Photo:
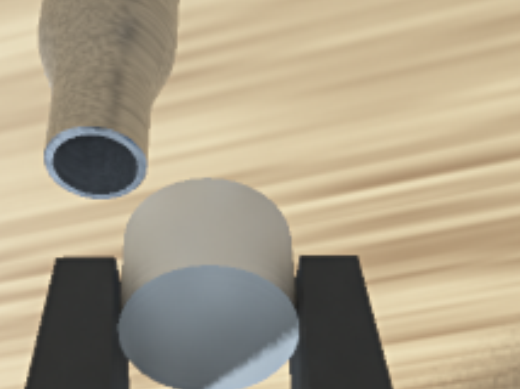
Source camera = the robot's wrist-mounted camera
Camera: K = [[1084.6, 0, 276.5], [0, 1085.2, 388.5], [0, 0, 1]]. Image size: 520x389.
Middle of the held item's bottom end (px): (207, 244)
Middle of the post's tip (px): (95, 165)
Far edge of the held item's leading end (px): (201, 304)
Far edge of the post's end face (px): (95, 200)
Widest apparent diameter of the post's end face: 105 px
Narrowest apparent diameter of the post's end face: 72 px
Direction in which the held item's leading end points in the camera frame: [-0.05, -0.74, 0.67]
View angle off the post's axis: 47°
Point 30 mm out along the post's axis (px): (73, 385)
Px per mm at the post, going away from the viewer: 6.1
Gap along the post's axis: 16.7 mm
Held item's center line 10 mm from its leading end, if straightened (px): (206, 323)
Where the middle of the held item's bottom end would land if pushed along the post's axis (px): (210, 127)
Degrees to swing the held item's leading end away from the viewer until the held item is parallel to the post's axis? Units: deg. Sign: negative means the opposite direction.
-10
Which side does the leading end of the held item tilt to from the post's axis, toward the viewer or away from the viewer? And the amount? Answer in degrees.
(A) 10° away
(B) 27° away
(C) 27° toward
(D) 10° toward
A
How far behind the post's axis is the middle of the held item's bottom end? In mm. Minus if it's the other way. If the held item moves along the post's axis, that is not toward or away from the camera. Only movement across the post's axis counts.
-7.7
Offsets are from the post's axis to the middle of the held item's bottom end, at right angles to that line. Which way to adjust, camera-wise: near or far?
Far.
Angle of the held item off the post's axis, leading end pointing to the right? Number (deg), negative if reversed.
-1
